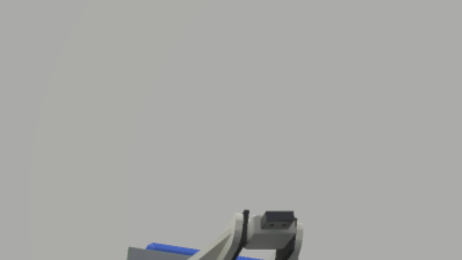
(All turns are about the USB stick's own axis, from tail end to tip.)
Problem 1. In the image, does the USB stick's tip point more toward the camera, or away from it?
toward
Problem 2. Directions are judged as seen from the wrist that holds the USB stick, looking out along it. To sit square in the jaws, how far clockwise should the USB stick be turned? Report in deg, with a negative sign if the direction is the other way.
-10
